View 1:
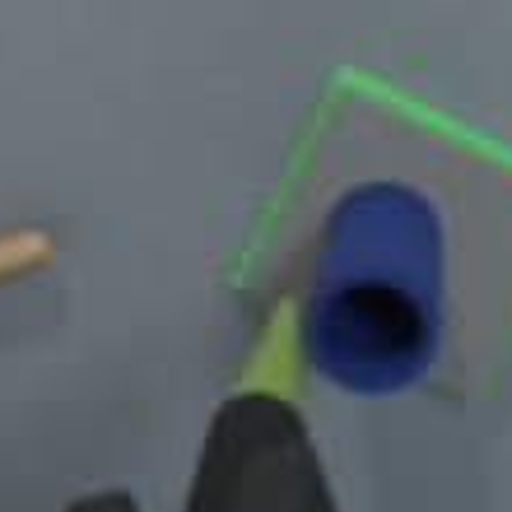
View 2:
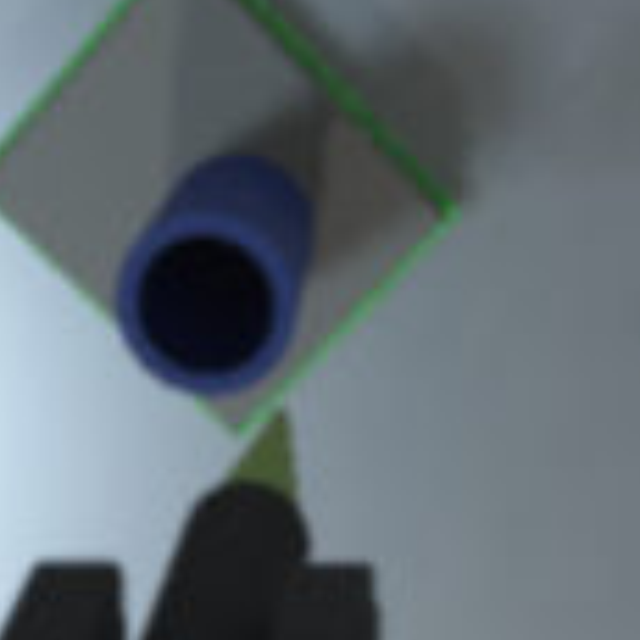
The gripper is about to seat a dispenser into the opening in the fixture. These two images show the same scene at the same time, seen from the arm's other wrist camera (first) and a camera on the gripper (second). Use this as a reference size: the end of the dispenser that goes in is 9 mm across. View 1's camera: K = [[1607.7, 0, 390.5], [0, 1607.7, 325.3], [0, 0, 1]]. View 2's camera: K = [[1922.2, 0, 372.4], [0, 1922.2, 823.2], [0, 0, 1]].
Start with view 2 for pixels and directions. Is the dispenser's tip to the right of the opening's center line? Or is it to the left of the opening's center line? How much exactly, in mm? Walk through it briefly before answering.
Tip at [281, 418], opening at [205, 306]
Gap along the axis ≈ 7.6 mm
Pushed straight in, it lands at [285, 398]
Its miss has a component of 77.0 px to the right
Scale that way ≈ 9.76 px/mm
Offset = 77.0 / 9.76 = 7.9 mm
So: Right, 7.9 mm
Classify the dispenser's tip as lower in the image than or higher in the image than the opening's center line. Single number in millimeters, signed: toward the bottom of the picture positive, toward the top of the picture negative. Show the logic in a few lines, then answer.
Tip at [281, 418], opening at [205, 306]
Gap along the axis ≈ 7.6 mm
Pushed straight in, it lands at [285, 398]
Its miss has a component of 92.3 px toward the bottom of the picture
Scale that way ≈ 9.81 px/mm
Offset = 92.3 / 9.81 = 9.4 mm
So: 9.4
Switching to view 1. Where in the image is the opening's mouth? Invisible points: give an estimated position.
[371, 331]
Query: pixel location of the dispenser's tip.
[288, 303]
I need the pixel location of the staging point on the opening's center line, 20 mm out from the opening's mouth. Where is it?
[364, 389]
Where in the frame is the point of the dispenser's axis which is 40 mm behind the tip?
[258, 436]
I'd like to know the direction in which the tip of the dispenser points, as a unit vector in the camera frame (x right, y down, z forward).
[0.02, -0.36, 0.93]
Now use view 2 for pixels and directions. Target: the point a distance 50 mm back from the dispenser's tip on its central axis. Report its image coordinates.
[235, 581]
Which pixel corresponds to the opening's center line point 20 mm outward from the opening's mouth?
[185, 352]
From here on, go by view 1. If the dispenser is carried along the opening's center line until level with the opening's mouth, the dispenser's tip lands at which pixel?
[293, 283]
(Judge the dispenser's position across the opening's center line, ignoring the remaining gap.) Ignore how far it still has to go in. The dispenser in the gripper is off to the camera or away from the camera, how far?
To the camera, 4.6 mm.
